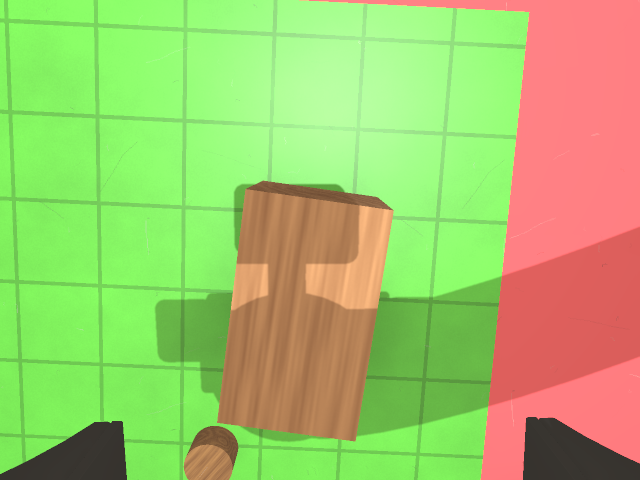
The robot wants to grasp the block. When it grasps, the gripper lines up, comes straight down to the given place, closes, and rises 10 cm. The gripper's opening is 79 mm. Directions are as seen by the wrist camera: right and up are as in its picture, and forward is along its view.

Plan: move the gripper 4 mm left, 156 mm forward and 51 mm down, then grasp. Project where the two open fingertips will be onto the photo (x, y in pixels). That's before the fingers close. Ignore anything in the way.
(231, 436) and (395, 434)

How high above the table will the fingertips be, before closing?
54 mm

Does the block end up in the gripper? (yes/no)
no
